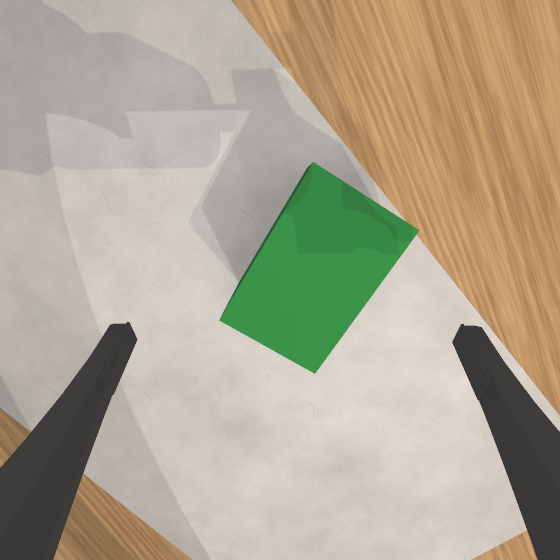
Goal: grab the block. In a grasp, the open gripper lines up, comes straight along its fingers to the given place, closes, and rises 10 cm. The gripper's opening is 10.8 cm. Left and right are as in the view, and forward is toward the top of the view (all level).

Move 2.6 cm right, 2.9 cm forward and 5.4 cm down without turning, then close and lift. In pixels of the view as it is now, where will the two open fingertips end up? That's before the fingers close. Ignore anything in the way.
[232, 224] and [467, 224]

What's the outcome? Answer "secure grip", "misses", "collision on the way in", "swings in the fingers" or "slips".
secure grip

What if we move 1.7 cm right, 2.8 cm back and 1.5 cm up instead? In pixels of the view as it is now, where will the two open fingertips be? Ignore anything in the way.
[176, 431] and [521, 437]

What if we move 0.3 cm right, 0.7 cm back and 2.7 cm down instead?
[171, 319] and [429, 320]

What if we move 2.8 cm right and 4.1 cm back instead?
[220, 431] and [517, 437]

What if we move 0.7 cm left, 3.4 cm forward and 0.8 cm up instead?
[81, 234] and [460, 233]

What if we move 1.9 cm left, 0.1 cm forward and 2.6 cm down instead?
[116, 299] and [377, 300]

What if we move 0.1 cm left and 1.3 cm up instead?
[112, 348] and [474, 352]

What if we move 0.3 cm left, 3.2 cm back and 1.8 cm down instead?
[154, 383] and [416, 386]
